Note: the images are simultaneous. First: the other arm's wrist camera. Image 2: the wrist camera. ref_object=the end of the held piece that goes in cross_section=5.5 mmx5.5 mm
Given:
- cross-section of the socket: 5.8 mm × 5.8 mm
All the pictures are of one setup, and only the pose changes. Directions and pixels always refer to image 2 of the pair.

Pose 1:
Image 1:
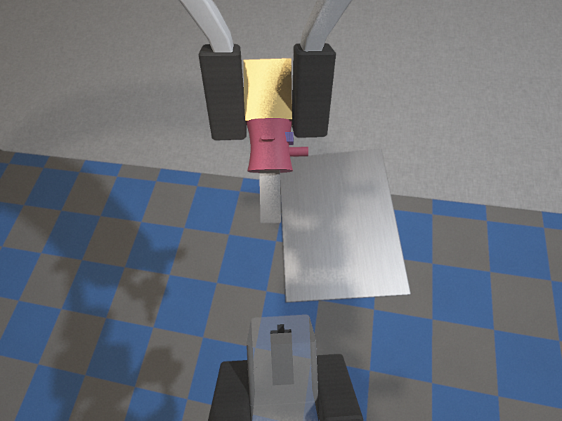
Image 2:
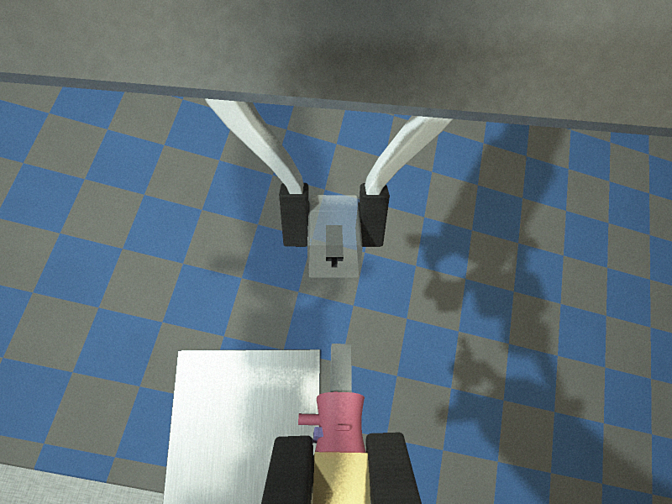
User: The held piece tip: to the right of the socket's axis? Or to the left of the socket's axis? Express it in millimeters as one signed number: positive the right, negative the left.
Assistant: +1
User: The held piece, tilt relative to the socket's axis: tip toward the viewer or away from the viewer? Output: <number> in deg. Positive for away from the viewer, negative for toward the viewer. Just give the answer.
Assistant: -1
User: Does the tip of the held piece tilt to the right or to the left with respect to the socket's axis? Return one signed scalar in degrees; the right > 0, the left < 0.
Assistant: +2
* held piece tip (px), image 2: (340, 347)
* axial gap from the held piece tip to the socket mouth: 30 mm

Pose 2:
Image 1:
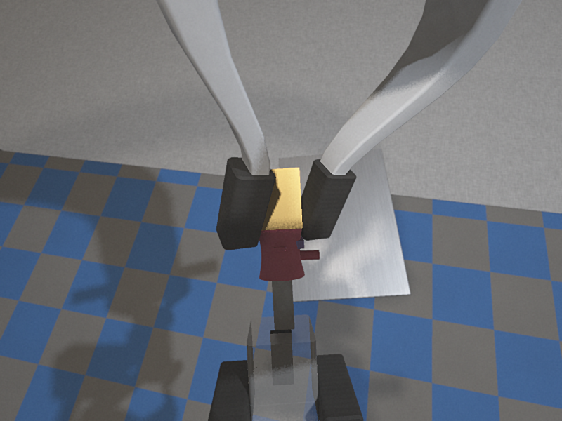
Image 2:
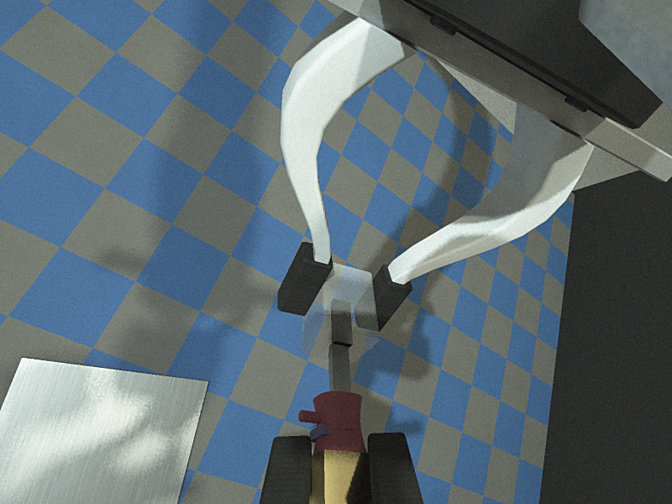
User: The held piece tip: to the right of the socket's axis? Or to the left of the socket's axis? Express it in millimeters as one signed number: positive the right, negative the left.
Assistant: -1
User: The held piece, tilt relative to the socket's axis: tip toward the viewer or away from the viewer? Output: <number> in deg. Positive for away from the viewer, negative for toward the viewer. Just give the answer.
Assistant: 0
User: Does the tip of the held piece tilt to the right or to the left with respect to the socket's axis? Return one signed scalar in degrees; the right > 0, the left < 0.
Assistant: -1
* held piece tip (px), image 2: (335, 348)
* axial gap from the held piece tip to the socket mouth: 1 mm

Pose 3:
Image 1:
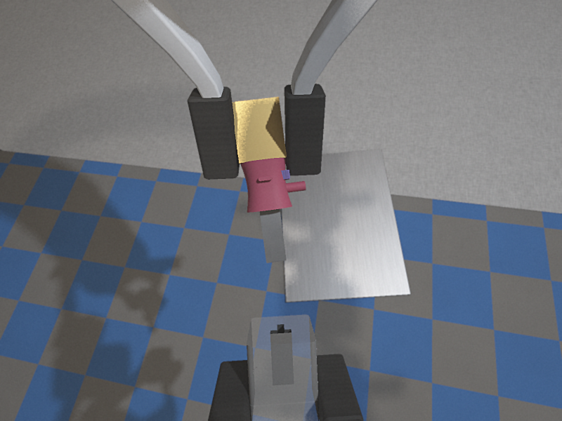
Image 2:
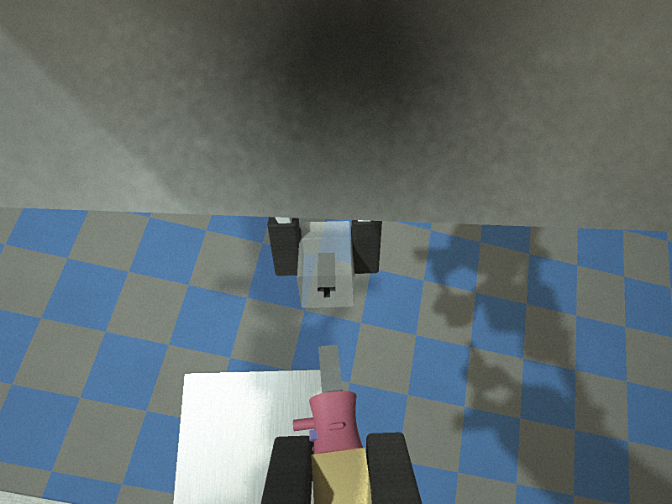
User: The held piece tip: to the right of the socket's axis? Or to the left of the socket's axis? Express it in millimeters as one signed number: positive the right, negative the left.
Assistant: 0
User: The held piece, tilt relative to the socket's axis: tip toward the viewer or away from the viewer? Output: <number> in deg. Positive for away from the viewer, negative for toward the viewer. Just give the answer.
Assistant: 0
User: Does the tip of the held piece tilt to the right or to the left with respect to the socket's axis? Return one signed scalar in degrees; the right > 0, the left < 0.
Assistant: -5
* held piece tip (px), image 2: (328, 349)
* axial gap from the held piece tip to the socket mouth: 19 mm
